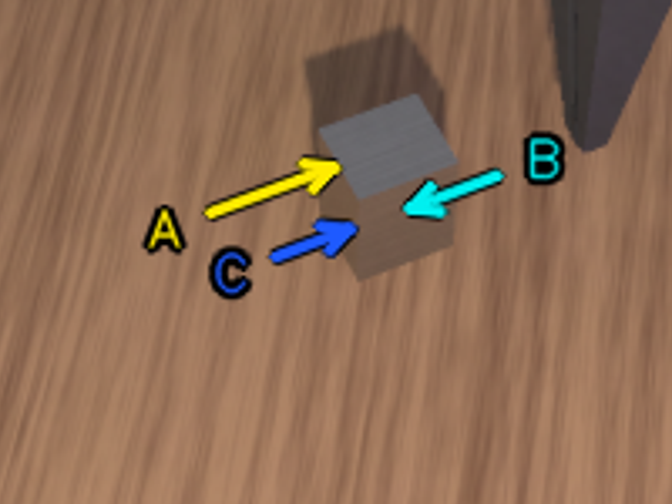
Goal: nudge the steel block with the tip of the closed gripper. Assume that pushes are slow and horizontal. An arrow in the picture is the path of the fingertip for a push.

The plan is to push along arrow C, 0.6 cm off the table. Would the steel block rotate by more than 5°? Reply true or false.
false
